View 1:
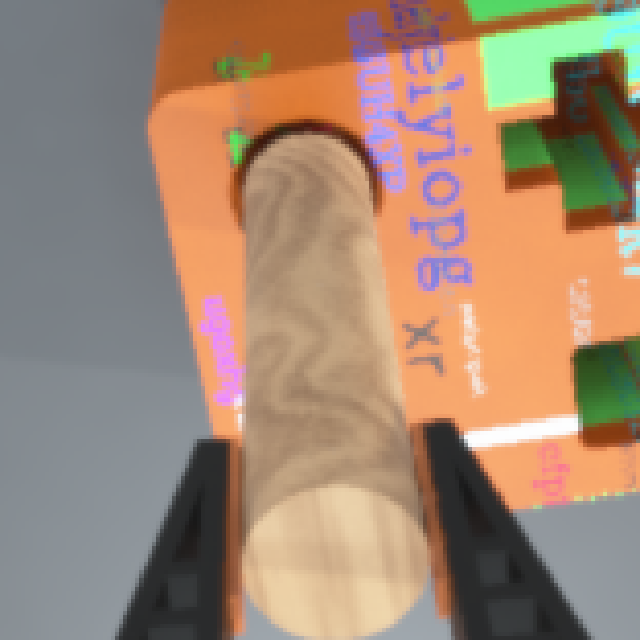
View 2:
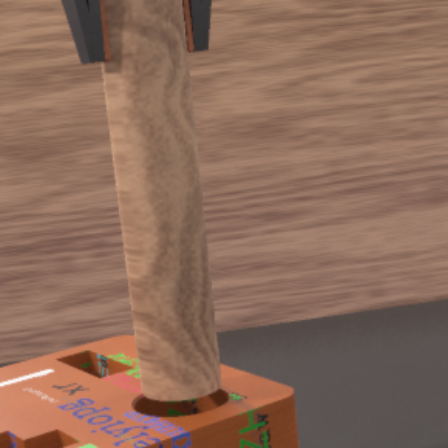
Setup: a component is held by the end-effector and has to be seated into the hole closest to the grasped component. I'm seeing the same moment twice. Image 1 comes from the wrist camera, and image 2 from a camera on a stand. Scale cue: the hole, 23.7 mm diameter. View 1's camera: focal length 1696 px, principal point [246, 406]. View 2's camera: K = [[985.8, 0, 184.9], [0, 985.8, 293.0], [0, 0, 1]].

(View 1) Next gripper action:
It's lined up and straight, so guide it straight in.
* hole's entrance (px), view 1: [306, 191]
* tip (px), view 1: [306, 193]
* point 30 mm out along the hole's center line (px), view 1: [313, 270]
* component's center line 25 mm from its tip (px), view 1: [312, 259]
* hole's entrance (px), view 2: [181, 398]
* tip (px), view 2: [181, 387]
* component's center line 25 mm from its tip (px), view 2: [170, 288]
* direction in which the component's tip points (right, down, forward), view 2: [0.11, 0.97, 0.22]
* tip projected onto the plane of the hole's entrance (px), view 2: [183, 399]
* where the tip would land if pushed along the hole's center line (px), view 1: [306, 185]
